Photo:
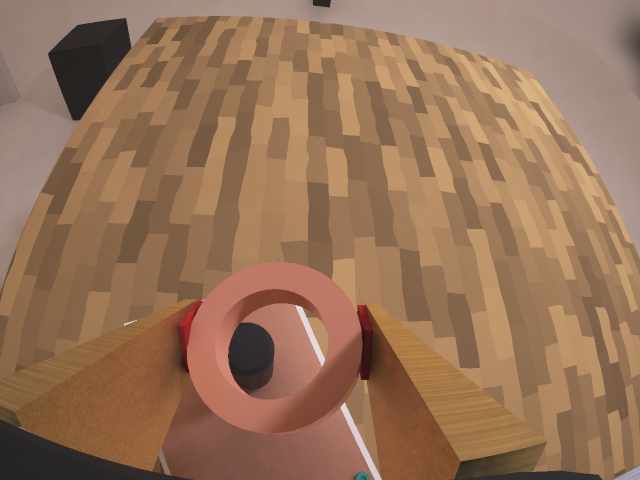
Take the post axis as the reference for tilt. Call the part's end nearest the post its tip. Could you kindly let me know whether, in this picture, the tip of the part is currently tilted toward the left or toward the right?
The tip is tilted toward the right.
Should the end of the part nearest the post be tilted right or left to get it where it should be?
left
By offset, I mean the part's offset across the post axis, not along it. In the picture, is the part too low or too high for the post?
It's too low in the picture.
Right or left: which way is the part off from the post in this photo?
It's off to the right.
